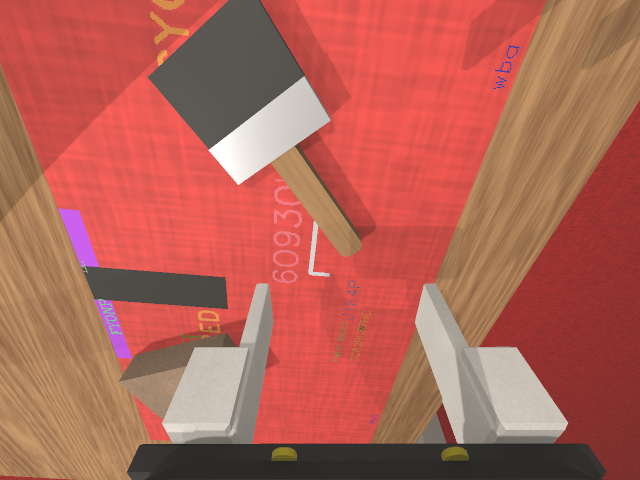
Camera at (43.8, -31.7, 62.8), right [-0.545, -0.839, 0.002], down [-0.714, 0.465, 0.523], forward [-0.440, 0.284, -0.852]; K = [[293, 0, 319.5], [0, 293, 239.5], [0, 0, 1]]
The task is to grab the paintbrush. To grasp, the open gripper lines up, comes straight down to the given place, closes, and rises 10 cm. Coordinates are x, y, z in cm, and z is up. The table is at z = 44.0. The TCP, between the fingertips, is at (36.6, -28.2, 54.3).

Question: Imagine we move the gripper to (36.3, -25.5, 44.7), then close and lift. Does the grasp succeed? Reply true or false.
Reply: false

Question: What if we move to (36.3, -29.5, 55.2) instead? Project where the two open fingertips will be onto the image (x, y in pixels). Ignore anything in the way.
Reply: (303, 308) and (462, 308)

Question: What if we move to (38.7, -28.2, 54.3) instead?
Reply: (234, 265) and (394, 265)
